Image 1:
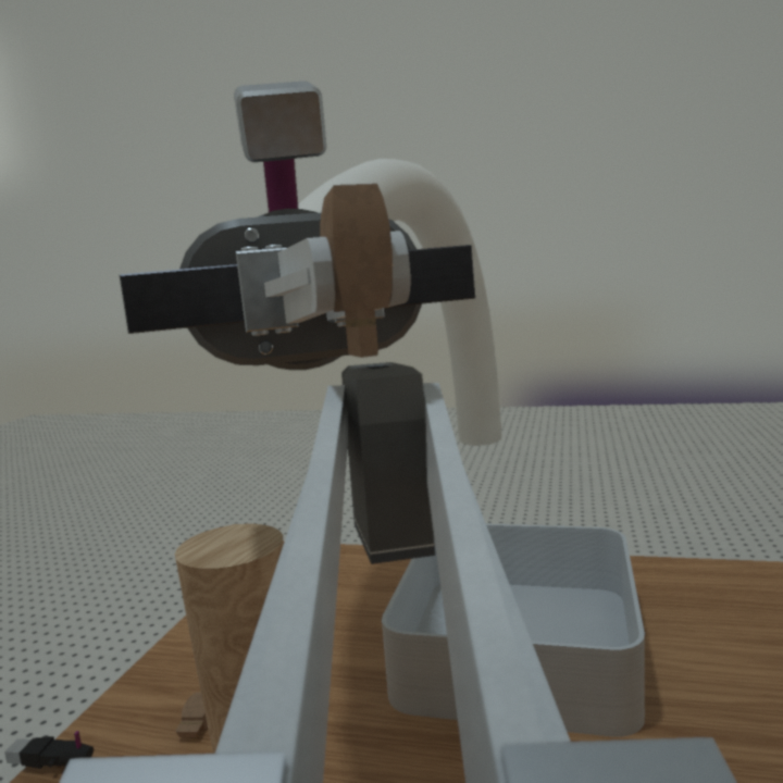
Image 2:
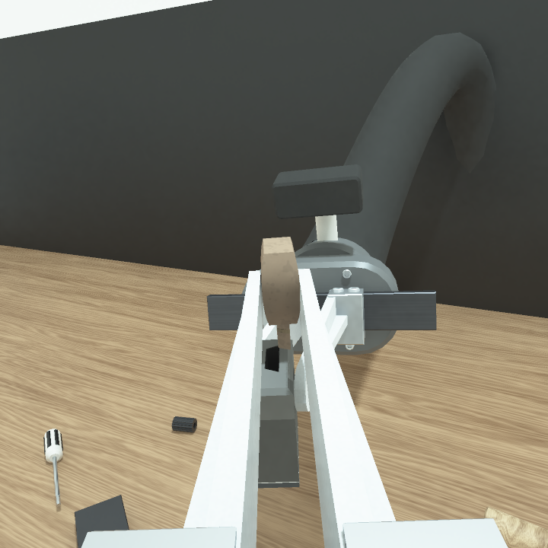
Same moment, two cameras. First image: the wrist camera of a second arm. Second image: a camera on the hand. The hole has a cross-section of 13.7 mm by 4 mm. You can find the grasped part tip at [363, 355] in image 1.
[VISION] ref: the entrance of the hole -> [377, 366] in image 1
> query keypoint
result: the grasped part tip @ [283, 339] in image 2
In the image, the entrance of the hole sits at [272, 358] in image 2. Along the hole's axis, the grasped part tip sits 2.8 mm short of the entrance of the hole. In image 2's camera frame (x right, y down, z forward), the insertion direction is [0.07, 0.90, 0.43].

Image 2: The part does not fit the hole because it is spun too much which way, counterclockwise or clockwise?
counterclockwise
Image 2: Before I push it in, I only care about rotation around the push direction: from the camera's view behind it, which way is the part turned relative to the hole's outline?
Counterclockwise
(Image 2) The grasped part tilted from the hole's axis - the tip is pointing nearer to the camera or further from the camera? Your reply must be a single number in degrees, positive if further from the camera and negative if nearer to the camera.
-1.0
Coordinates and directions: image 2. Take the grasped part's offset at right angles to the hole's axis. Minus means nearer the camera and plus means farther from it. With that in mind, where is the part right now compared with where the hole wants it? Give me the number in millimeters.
+5.8 mm
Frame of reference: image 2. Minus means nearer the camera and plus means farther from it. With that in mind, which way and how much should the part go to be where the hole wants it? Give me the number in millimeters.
-5.8 mm
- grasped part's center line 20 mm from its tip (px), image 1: [355, 253]
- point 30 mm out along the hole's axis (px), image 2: [264, 270]
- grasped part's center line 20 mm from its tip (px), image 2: [279, 282]
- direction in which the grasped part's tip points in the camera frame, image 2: [0.06, 0.91, 0.41]
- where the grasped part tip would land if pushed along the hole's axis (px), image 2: [284, 346]
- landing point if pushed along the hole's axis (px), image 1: [364, 369]
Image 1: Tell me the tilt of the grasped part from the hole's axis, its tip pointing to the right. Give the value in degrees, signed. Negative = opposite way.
0.3
